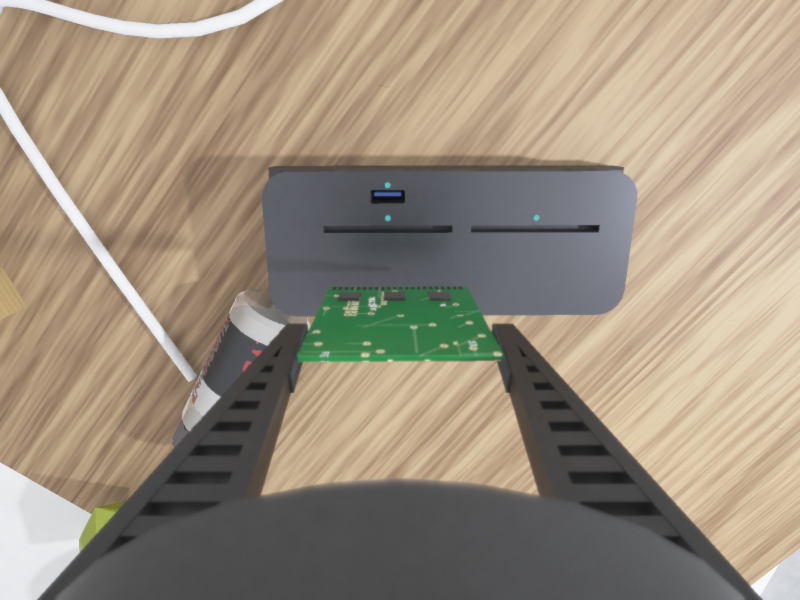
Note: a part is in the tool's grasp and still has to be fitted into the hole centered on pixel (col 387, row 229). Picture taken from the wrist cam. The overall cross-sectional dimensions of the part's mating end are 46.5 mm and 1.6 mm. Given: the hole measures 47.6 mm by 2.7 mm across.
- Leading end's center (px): x=398, y=288
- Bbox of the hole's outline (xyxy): [323, 225, 452, 233]
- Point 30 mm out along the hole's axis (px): x=387, y=246

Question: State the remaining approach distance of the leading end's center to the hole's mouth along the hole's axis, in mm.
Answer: Can't tell exactly when looking along the axis: roughly 9 to 29 mm. A side view would help.
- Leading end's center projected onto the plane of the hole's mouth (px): x=397, y=272

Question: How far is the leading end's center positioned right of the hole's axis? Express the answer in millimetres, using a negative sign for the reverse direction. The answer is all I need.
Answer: +3.6

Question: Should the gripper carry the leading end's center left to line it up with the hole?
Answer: Yes

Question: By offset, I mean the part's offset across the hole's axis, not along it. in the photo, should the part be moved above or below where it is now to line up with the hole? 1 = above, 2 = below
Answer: 1

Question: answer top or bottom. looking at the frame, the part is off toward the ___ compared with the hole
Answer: bottom

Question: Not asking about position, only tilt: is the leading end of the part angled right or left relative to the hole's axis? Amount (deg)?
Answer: 0 degrees

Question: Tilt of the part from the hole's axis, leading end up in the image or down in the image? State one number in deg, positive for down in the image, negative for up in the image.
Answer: +1
